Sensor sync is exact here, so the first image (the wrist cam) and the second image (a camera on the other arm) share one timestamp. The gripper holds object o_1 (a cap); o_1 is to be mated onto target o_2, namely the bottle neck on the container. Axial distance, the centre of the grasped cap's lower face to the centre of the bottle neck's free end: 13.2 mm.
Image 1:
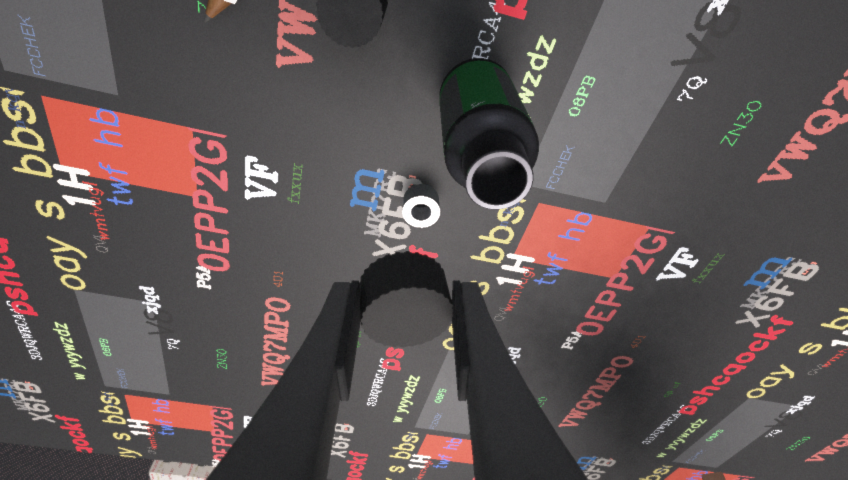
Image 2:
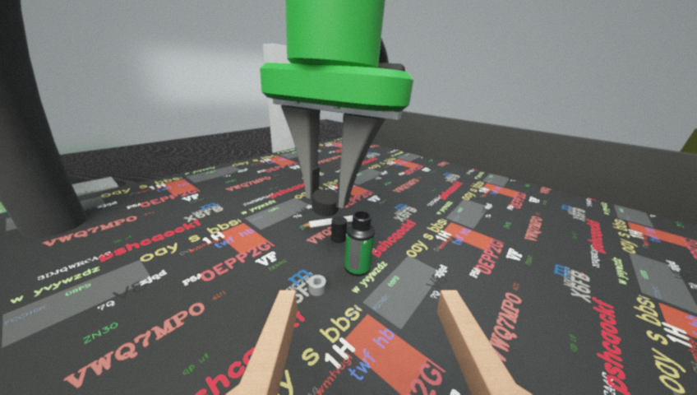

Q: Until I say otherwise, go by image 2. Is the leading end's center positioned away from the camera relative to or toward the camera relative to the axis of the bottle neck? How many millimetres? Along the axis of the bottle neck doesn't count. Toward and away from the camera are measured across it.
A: toward, 12 mm
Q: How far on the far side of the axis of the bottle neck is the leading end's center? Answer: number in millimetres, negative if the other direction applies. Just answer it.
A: -12
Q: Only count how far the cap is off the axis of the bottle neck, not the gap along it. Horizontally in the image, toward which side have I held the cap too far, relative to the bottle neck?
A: The left.
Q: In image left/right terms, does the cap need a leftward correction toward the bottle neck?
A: No
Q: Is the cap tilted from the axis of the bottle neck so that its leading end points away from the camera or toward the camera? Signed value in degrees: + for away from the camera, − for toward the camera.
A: 7.1
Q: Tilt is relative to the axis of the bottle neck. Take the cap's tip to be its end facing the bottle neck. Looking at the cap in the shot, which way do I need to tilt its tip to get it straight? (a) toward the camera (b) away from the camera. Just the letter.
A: a
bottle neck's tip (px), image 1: (499, 181)
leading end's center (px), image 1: (402, 283)
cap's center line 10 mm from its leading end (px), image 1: (406, 309)
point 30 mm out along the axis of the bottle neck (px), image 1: (517, 249)
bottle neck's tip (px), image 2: (362, 215)
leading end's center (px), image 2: (325, 208)
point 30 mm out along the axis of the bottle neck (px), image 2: (364, 188)
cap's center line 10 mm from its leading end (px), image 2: (326, 199)
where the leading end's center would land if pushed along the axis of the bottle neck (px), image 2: (325, 219)
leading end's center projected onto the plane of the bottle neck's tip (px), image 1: (404, 254)
